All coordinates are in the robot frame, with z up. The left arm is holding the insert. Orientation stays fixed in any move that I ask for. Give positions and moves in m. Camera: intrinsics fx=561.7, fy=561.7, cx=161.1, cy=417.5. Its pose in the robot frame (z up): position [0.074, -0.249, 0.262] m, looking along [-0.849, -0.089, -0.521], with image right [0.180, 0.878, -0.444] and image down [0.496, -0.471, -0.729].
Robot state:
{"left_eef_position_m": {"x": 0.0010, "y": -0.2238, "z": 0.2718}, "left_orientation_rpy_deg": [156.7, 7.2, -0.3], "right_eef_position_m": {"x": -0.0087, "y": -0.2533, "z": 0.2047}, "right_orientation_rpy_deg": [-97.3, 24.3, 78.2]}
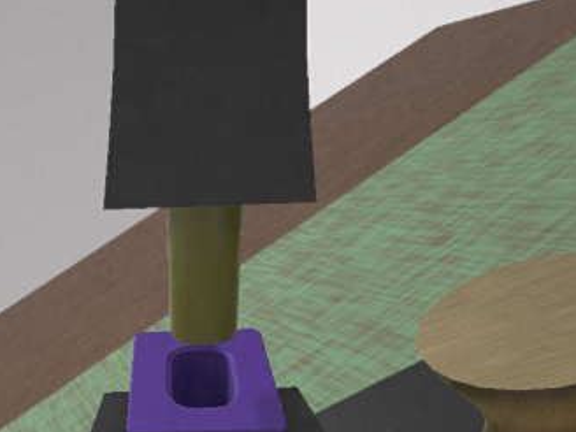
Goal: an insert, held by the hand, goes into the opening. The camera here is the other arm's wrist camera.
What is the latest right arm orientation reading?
[-97.3, 24.3, 78.2]
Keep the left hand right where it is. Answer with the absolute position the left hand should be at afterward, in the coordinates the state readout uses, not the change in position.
{"x": 0.0010, "y": -0.2238, "z": 0.2718}
